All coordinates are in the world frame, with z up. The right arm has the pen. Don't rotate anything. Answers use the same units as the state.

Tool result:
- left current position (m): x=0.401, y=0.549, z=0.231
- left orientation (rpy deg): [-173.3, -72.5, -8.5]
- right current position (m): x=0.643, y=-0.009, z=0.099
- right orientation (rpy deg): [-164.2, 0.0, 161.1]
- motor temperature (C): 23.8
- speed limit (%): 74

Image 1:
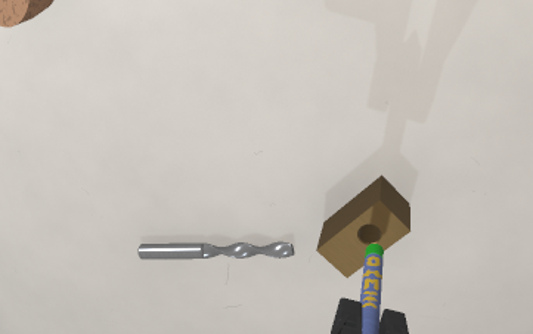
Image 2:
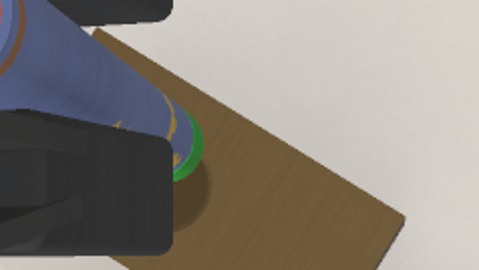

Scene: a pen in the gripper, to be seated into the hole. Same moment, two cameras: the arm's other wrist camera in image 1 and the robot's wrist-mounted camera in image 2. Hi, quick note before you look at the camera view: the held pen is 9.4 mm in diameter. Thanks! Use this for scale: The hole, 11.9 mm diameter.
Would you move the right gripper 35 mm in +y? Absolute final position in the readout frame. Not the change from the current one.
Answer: x=0.643, y=0.026, z=0.099

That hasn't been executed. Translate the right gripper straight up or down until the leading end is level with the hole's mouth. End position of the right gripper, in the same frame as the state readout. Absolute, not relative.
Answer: x=0.643, y=-0.009, z=0.089
